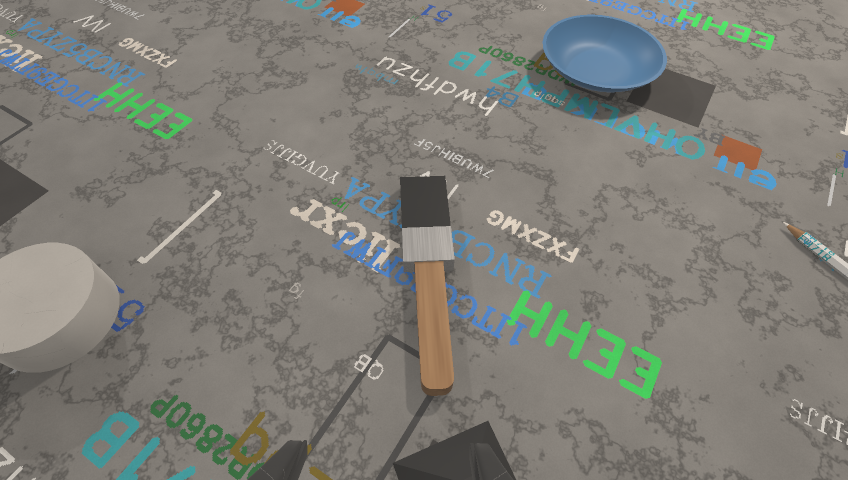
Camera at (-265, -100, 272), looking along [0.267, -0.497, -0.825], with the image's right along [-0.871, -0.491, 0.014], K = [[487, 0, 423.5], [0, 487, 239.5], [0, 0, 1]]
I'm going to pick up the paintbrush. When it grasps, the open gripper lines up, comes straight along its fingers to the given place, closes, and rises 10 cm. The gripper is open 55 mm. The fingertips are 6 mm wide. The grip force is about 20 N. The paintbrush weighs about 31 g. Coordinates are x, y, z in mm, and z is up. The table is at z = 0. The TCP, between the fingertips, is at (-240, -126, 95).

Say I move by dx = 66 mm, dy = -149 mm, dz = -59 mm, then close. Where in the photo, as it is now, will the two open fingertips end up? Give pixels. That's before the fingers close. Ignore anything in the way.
(384, 192) and (472, 193)

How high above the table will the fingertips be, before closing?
36 mm

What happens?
The fingers miss it, and close on air.

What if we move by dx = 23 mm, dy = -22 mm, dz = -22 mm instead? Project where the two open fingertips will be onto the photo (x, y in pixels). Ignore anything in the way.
(305, 379) and (439, 381)

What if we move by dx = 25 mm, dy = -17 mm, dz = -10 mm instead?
(287, 379) and (429, 381)

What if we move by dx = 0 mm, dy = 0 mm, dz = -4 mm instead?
(309, 449) and (468, 452)
